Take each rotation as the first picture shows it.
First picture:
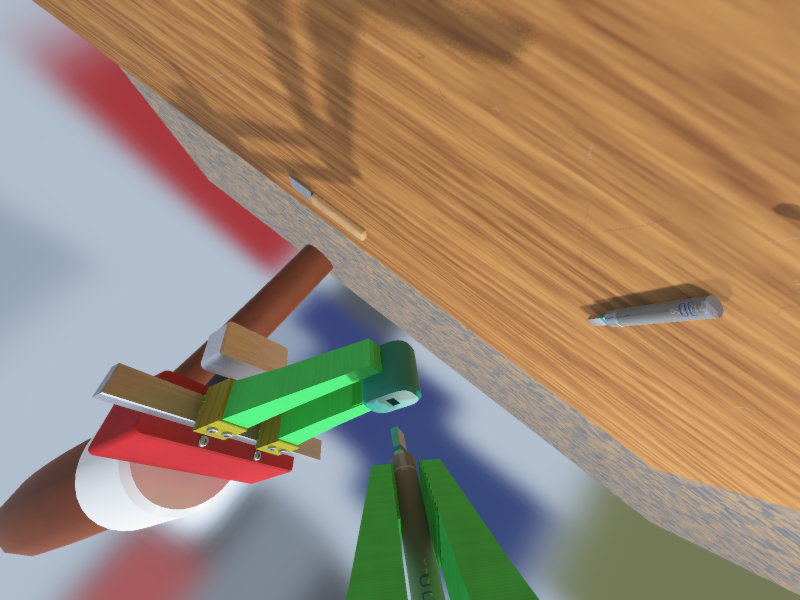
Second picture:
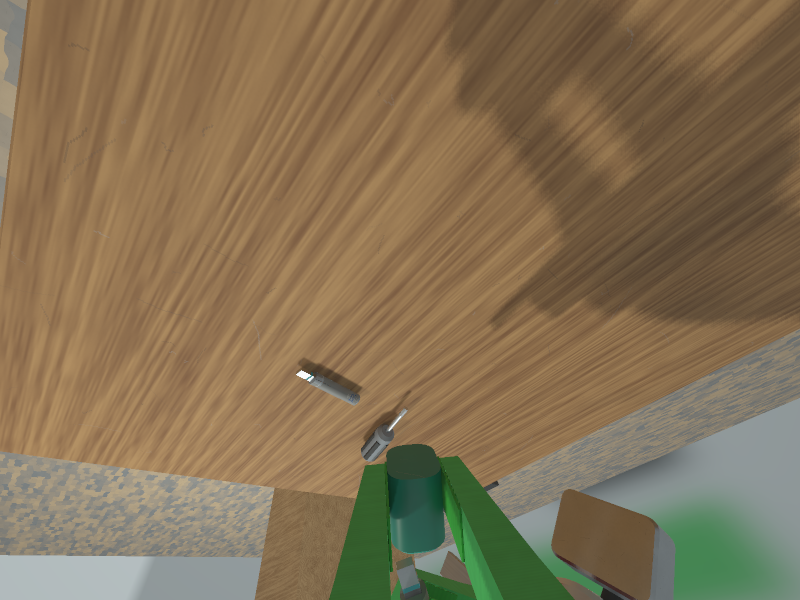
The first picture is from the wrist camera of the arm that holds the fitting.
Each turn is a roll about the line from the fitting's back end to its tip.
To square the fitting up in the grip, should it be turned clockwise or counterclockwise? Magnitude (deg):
clockwise, 28°
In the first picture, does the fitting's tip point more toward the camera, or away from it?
away
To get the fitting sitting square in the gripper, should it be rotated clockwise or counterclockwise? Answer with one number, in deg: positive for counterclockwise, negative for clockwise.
-28
